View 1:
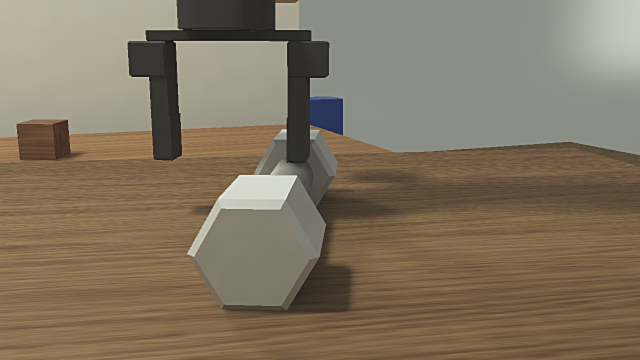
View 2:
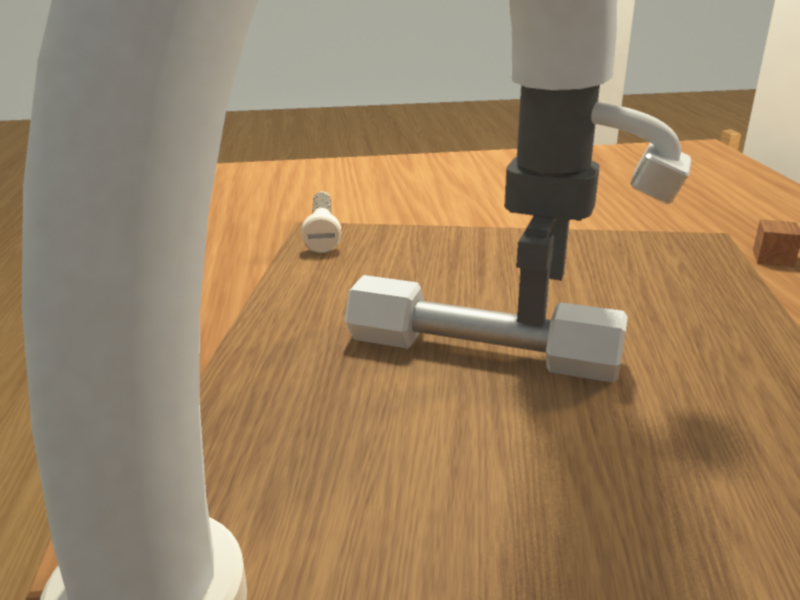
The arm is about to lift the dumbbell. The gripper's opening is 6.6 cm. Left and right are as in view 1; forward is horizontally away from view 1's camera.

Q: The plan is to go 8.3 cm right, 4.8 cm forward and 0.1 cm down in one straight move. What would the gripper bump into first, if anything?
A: The dumbbell
